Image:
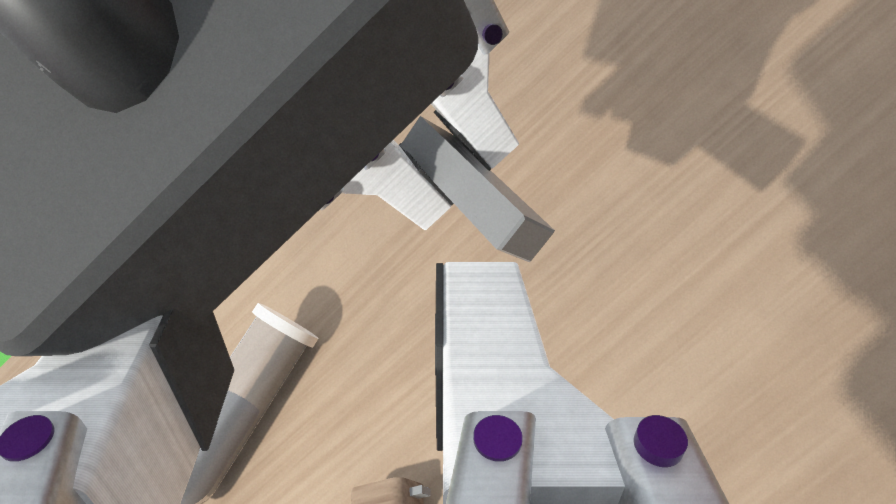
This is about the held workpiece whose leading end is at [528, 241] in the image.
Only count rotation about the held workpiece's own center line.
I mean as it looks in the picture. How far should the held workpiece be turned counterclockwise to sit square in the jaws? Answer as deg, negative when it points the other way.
-14

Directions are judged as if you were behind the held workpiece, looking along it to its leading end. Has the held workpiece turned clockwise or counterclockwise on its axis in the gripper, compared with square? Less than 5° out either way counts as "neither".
clockwise

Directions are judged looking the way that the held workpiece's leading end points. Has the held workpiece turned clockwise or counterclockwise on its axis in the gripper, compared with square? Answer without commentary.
clockwise
